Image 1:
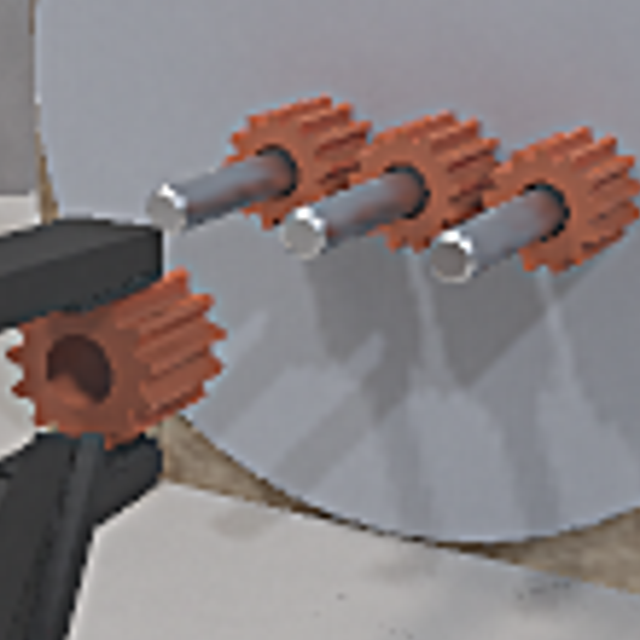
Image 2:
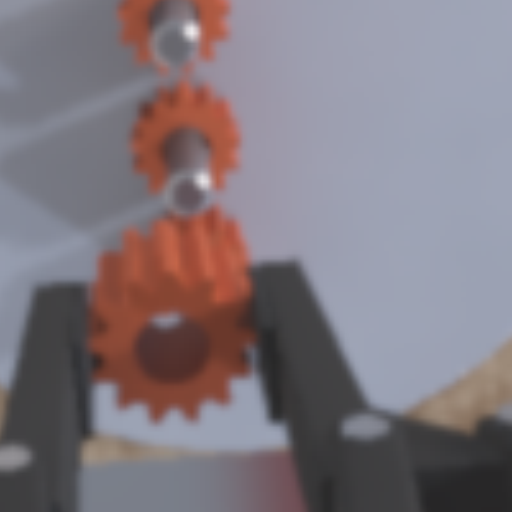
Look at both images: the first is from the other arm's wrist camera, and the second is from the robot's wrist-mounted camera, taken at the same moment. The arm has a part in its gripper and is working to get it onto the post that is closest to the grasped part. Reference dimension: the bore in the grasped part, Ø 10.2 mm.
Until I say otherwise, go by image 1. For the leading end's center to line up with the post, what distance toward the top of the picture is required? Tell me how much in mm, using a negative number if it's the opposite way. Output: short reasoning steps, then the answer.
Leading end at (155,335), post at (300,235)
Gap along the axis ≈ 45.2 mm
Pushed straight on, it lands at (314,262)
Its miss has a component of 30.4 px toward the bottom of the picture
Scale that way ≈ 6.26 px/mm
Offset = 30.4 / 6.26 = 4.9 mm
Answer: 4.9
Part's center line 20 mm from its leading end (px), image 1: (79,371)
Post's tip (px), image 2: (188,195)
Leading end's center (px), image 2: (165,291)
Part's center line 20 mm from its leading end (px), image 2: (172,349)
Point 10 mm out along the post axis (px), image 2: (189,209)
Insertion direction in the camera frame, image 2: [0.08, -0.28, 0.96]
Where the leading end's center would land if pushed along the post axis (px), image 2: (166,212)
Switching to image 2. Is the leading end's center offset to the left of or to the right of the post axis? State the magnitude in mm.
Left, 3.8 mm
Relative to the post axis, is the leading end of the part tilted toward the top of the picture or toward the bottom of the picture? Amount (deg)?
Up, 4 deg
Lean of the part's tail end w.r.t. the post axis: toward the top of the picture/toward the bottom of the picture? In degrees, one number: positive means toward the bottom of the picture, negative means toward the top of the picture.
4
